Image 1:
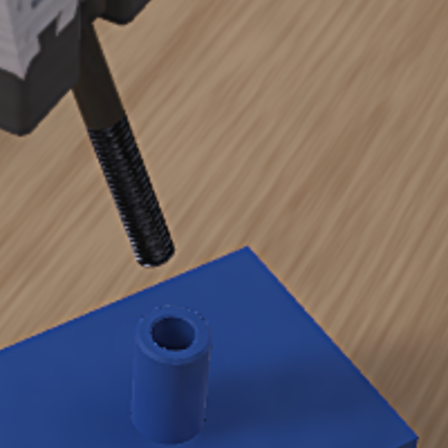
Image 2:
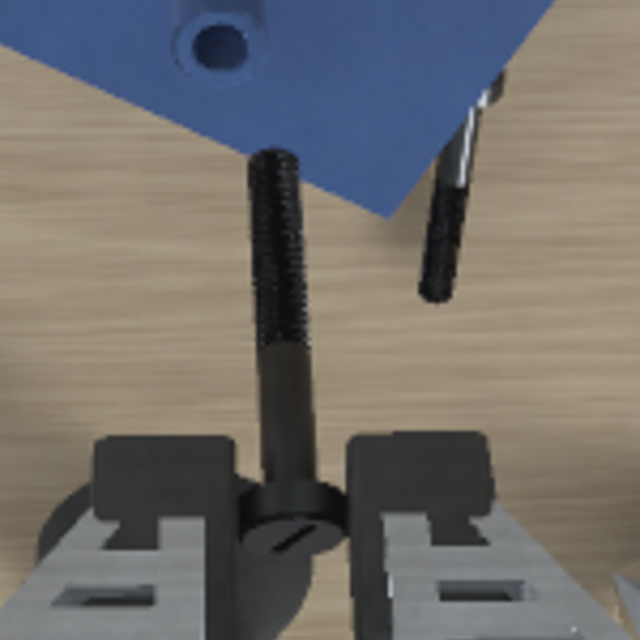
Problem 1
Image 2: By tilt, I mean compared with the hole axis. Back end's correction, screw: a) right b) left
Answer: b
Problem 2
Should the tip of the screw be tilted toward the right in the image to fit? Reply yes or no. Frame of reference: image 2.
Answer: yes
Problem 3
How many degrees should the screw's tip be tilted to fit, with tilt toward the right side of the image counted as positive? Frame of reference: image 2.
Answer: 2°
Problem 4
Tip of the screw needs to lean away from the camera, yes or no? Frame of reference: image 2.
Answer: Yes
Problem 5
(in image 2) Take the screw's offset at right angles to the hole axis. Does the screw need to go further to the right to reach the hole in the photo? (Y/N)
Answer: N
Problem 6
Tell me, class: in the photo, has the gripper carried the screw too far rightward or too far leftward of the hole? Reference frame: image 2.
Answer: It has carried it too far rightward.
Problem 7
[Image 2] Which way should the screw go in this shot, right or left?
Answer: It should go left.
